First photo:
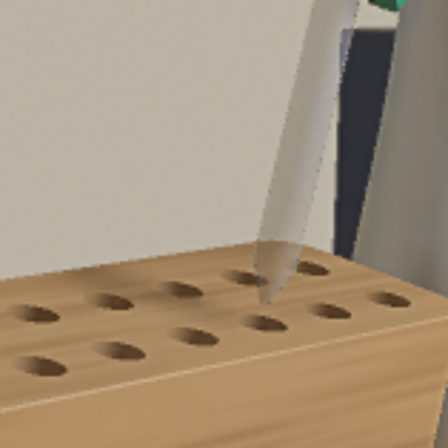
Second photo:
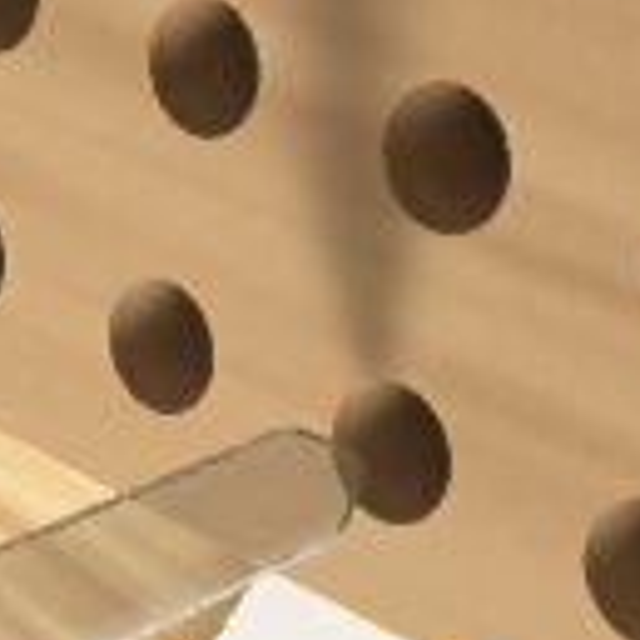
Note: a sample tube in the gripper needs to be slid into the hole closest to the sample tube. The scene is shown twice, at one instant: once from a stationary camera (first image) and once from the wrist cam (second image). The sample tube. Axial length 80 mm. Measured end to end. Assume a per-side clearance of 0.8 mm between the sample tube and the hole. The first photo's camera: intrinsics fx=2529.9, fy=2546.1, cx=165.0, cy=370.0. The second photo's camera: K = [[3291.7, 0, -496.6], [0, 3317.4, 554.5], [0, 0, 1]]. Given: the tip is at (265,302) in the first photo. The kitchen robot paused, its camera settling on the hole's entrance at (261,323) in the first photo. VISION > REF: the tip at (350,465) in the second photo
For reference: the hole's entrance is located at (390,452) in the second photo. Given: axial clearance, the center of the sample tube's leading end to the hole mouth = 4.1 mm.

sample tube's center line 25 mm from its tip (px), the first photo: (295,172)
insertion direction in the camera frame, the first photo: [-0.17, 0.94, 0.30]
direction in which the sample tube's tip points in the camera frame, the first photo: [-0.23, 0.97, 0.10]
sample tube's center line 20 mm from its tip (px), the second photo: (199,533)
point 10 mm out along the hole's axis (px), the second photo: (292,486)
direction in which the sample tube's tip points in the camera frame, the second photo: [0.66, -0.23, 0.72]
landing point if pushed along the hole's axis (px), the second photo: (389,452)
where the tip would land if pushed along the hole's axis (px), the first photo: (261,323)
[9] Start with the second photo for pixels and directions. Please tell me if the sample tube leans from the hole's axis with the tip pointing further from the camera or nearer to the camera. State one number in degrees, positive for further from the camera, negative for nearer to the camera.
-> +12
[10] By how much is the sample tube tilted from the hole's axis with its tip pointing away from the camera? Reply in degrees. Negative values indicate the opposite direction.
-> +12
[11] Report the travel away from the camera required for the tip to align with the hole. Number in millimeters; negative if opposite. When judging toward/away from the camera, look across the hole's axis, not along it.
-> 0.0
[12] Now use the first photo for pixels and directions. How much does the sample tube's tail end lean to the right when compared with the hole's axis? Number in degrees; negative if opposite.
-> +2
